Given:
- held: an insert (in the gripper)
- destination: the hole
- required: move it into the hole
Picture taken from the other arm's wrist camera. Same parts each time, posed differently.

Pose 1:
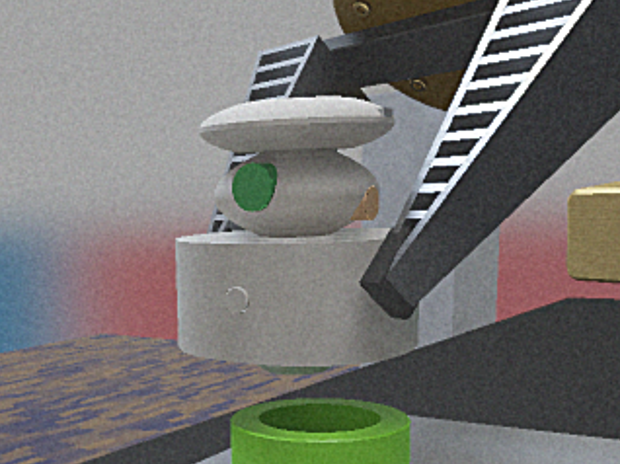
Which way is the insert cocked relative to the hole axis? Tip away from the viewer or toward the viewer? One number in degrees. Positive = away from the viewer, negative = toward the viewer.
1
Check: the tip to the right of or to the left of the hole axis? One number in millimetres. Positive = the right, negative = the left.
-5.7
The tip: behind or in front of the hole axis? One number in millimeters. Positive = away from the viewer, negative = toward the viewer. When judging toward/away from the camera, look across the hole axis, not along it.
9.1
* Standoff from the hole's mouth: 10.5 mm

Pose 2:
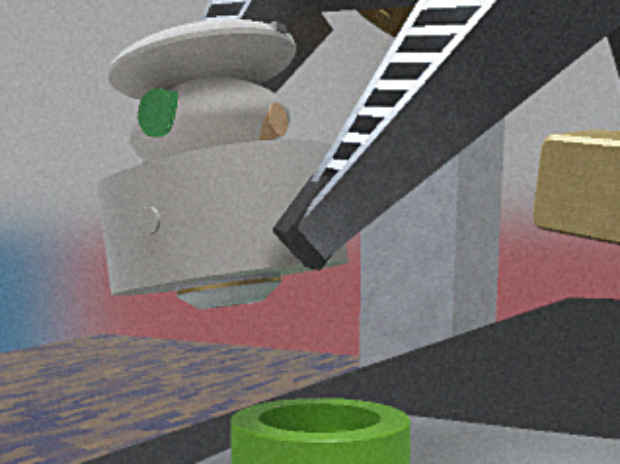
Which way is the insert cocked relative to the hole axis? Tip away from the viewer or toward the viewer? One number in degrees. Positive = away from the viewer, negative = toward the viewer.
-7
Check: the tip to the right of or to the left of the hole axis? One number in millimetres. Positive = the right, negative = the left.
-21.2
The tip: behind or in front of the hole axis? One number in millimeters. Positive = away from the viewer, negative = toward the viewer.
6.2
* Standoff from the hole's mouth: 27.2 mm

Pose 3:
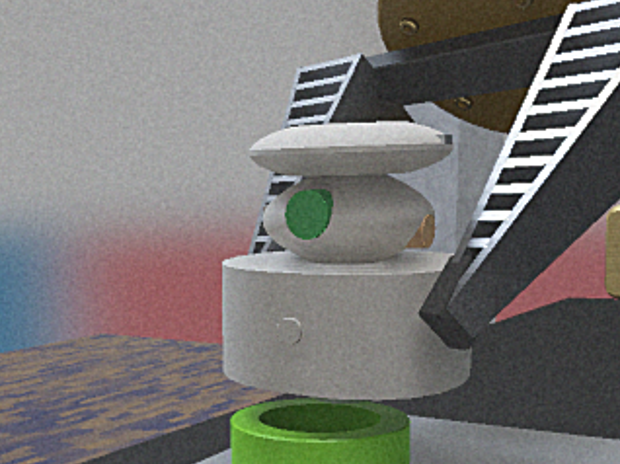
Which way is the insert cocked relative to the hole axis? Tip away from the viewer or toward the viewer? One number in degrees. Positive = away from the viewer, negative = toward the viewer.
2
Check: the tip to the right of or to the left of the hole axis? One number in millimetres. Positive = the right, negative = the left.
5.6
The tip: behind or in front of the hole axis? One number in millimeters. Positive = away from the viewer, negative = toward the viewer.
5.0
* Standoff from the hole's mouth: 4.4 mm

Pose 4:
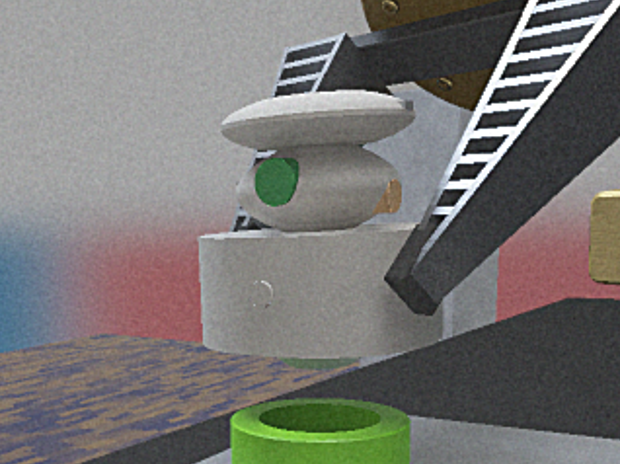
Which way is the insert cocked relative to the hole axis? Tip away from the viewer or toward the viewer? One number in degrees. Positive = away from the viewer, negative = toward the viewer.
0
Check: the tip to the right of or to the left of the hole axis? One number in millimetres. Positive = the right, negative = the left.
0.3
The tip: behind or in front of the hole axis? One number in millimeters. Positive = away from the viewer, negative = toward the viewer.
10.6
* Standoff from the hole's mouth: 11.4 mm

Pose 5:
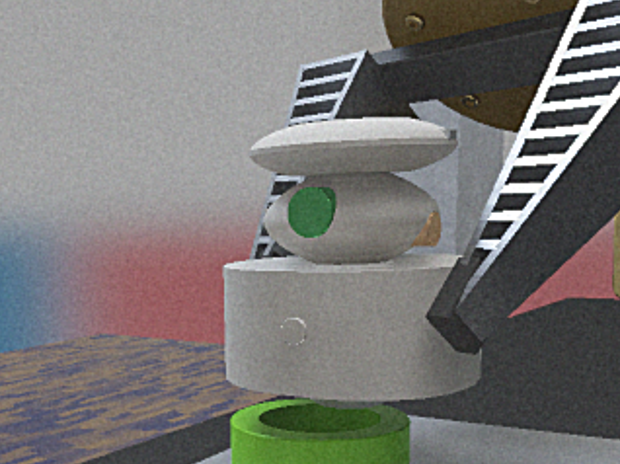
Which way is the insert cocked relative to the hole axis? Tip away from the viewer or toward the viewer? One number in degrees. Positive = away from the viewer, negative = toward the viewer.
0
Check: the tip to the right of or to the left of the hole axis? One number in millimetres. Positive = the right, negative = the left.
7.1
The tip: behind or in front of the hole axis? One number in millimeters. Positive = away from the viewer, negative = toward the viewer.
-1.1
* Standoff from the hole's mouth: 4.3 mm
